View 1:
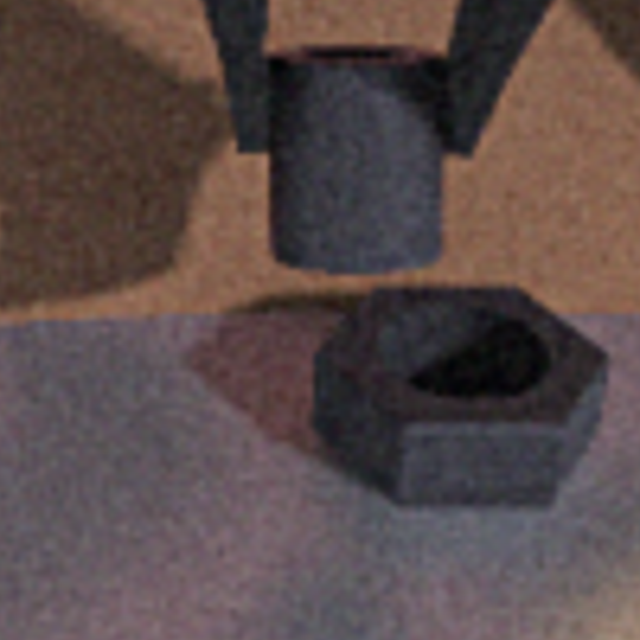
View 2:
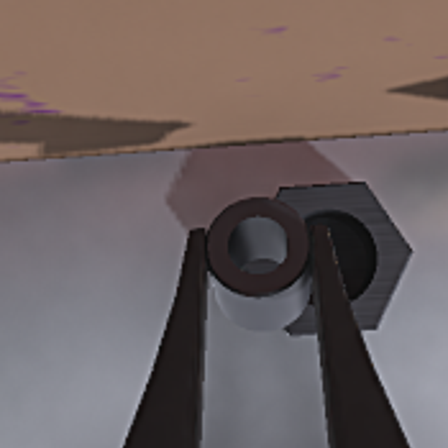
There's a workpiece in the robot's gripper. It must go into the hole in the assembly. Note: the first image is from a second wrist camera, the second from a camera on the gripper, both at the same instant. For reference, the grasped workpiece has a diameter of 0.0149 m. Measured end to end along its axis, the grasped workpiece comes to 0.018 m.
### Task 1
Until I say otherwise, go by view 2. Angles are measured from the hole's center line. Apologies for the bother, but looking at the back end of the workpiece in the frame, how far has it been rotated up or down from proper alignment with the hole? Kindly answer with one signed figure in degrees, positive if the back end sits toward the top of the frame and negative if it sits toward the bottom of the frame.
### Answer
+16.5°
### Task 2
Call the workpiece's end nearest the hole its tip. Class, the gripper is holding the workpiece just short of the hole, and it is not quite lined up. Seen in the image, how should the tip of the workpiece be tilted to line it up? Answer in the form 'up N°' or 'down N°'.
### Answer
up 16.5°
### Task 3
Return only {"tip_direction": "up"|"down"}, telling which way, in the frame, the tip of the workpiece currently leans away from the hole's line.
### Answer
{"tip_direction": "down"}
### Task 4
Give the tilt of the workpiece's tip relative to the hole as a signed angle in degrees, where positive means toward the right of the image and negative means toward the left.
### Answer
+2.5°
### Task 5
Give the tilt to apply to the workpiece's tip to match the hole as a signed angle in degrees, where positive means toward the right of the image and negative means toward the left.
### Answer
-2.5°
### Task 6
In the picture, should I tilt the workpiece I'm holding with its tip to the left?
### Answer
Yes
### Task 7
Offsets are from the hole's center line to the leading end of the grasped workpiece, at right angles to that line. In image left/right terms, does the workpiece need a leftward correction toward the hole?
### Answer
No
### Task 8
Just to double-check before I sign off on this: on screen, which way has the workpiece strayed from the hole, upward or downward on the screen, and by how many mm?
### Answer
Downward, 5 mm
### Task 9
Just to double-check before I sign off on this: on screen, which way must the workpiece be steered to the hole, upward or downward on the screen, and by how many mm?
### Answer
Upward, 5 mm
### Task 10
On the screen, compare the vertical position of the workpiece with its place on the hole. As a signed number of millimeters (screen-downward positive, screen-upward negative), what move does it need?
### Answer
-5 mm
